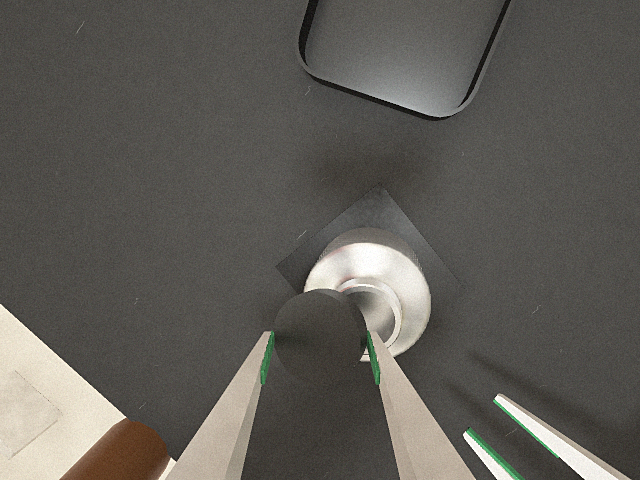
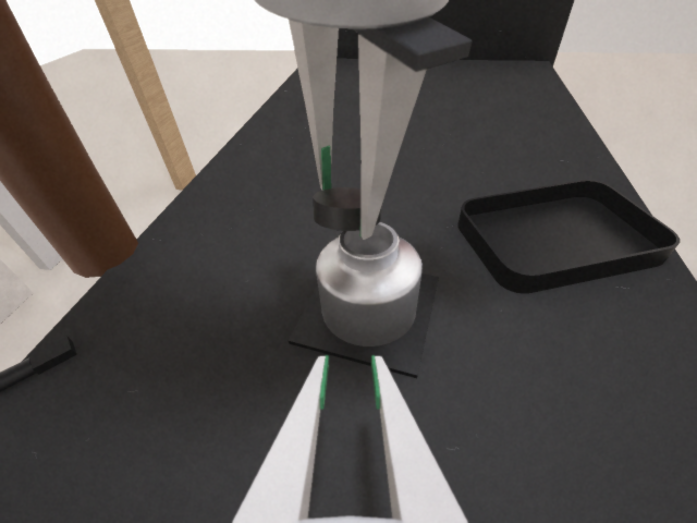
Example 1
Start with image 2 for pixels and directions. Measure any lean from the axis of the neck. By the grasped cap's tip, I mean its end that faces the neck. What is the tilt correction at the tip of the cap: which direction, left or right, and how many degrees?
Right, 3.7°
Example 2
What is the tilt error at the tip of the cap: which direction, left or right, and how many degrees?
Left, 3.7°
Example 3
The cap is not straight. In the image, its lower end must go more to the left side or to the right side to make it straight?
right
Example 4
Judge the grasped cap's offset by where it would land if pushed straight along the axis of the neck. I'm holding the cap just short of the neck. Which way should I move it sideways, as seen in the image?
Right.
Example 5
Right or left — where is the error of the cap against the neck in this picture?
Left
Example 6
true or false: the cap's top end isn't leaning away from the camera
false
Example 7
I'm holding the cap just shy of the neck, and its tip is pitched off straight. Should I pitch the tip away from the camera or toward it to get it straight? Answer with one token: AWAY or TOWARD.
AWAY
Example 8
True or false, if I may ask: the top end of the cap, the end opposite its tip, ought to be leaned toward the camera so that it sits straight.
True
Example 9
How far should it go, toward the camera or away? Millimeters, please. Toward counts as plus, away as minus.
+14.8 mm
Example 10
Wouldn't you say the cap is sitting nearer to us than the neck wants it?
No
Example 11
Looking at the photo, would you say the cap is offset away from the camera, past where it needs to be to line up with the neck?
Yes
